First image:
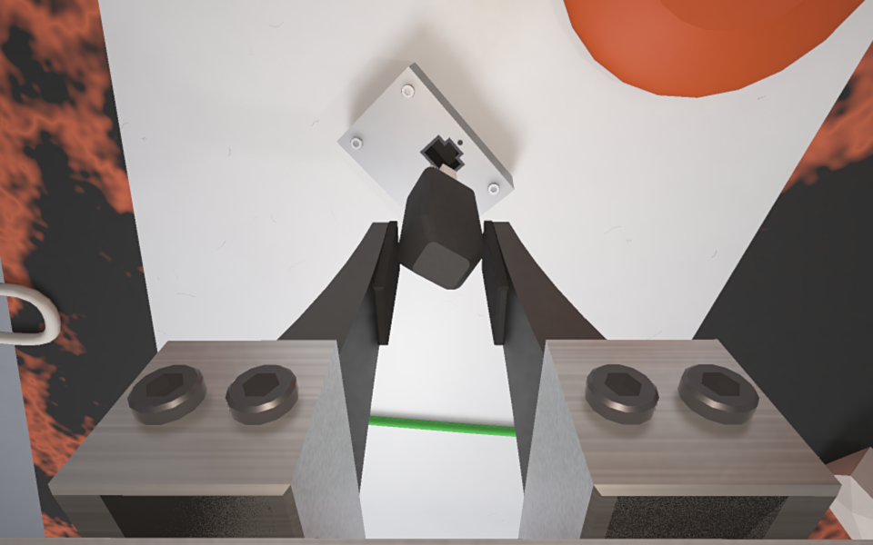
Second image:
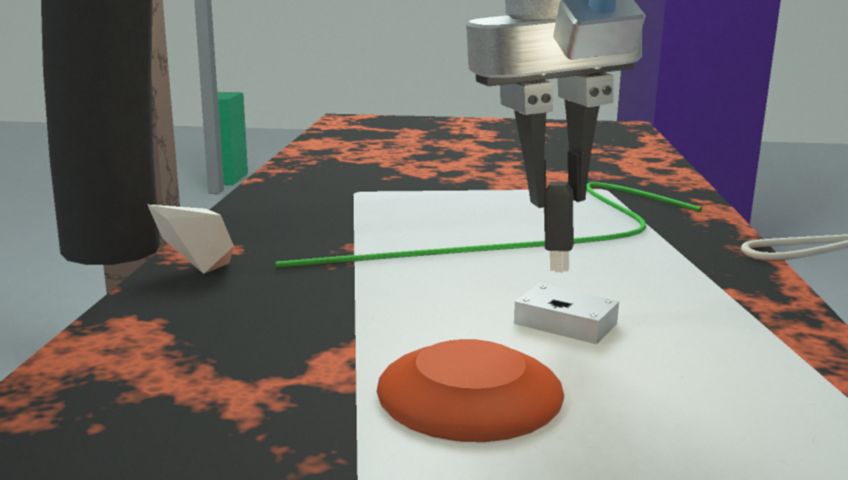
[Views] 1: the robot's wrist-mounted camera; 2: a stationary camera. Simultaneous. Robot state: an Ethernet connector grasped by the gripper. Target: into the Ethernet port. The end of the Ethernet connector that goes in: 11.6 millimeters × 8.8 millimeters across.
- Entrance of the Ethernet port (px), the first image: (442, 158)
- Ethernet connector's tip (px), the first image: (440, 181)
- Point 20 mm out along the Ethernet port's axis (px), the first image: (437, 174)
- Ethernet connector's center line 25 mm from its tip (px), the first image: (440, 210)
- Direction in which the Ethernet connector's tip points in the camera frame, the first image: [0.01, -0.50, 0.87]
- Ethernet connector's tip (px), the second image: (559, 269)
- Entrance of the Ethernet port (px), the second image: (560, 303)
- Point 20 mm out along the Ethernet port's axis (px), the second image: (562, 274)
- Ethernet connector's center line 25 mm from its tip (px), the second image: (559, 232)
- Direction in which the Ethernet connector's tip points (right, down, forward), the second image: [0.07, 0.94, 0.33]
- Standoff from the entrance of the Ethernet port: 23 mm
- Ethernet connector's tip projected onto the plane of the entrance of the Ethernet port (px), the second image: (557, 303)
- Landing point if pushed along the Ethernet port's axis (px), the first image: (446, 161)
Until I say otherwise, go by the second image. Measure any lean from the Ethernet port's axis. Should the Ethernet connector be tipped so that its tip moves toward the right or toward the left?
Its tip should move toward the left.
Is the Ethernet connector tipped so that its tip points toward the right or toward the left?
Its tip points toward the right.
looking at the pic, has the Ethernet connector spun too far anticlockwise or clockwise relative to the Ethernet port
anticlockwise
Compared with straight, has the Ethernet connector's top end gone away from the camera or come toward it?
Toward
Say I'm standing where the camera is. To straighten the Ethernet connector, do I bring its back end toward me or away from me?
Away
